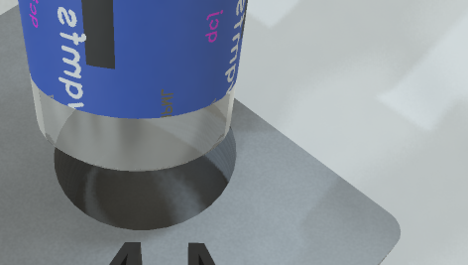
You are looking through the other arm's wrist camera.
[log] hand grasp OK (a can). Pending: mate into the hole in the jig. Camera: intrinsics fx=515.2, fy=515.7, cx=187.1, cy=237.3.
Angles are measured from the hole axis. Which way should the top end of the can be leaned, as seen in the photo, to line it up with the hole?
Left
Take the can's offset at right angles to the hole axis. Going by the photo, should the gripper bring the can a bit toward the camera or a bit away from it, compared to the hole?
A bit away from the camera, 0.7 mm.
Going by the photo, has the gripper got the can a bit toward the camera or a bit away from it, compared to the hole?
A bit toward the camera, 0.7 mm.
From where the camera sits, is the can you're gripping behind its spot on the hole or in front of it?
In front
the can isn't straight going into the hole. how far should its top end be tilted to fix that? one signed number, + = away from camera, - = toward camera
-18.4°
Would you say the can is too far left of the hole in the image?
Yes
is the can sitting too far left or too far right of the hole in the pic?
too far left
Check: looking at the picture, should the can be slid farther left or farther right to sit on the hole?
Farther right
